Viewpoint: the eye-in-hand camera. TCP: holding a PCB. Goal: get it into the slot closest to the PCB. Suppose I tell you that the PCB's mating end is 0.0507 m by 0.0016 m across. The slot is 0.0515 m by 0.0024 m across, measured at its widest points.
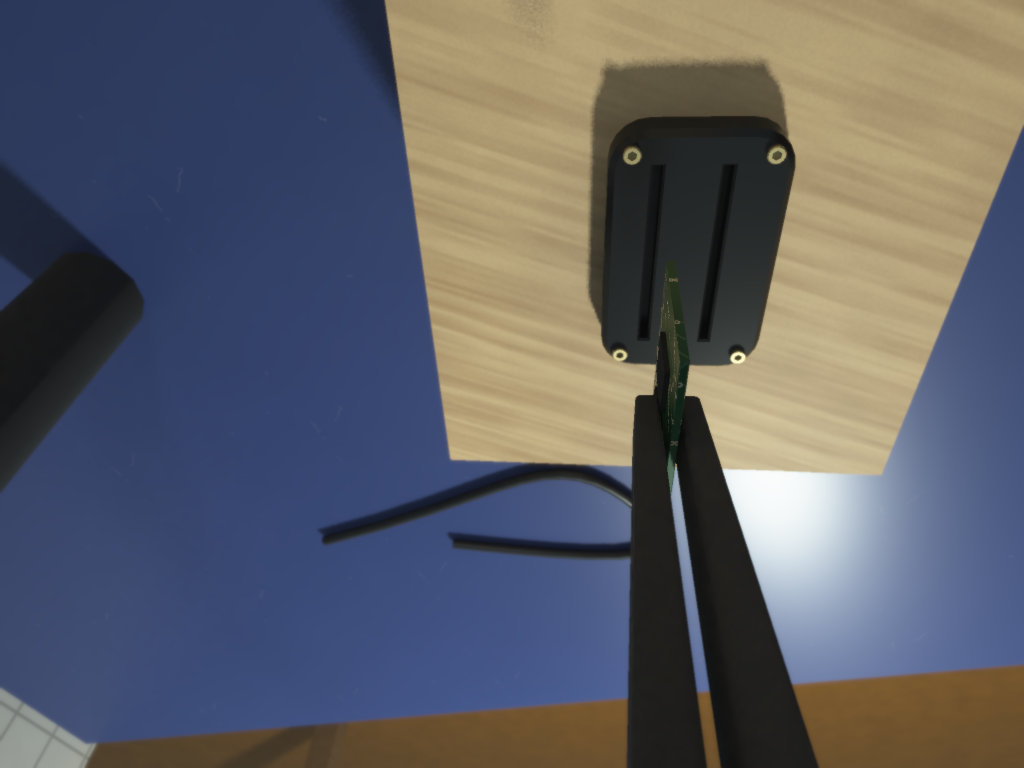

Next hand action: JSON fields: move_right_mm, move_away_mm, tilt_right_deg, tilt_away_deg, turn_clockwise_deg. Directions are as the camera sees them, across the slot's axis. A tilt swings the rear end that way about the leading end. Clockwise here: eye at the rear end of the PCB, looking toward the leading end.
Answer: {"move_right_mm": 0.1, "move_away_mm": 0.0, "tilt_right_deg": 0, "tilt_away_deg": 0, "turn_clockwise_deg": 0}
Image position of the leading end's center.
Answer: [659, 362]
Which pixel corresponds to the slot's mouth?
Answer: [650, 260]
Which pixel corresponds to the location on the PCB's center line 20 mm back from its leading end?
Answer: [666, 426]
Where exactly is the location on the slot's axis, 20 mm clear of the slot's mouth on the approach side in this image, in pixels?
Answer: [654, 303]
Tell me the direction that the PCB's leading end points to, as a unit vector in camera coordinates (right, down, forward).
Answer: [0.09, -0.64, 0.76]
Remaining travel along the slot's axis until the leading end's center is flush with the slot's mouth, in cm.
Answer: 4.26 cm
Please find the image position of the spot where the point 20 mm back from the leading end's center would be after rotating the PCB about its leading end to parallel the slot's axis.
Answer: [666, 426]
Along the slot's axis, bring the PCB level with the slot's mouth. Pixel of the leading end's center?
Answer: [649, 260]
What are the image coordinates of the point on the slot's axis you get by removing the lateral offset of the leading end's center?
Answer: [660, 362]
